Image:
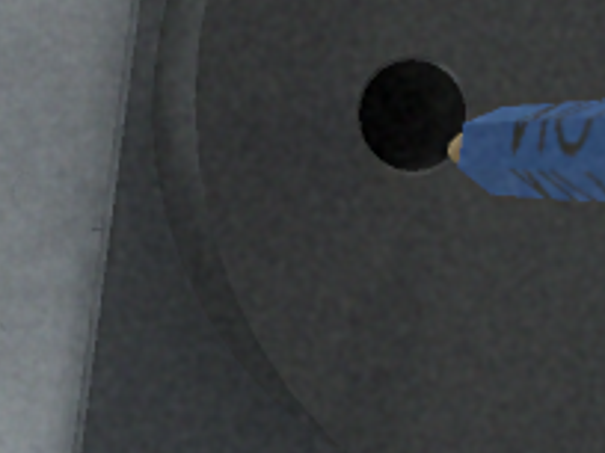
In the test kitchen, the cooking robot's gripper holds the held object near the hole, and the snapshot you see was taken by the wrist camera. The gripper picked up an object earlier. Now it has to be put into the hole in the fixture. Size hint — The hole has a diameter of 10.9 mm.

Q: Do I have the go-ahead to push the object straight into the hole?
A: Not yet. Move the object 4 mm toward the top of the picture and 2 mm to the near side. Then push it straight in.

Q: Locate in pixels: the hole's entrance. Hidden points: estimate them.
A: (414, 115)

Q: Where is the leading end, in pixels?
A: (448, 150)

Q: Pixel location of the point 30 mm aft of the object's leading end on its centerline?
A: (584, 150)

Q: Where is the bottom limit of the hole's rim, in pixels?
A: (416, 171)

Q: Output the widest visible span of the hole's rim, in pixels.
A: 112 px

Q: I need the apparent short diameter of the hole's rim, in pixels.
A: 107 px

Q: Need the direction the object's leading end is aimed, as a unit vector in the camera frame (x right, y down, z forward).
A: [-0.18, 0.00, 0.98]

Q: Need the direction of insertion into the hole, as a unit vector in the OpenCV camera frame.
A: [-0.18, 0.00, 0.98]

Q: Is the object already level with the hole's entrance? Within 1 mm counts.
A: no

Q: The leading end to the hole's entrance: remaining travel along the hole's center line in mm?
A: 3 mm

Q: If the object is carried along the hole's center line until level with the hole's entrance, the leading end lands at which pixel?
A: (439, 150)

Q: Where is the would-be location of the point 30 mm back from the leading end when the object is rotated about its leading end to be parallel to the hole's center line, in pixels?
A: (584, 150)
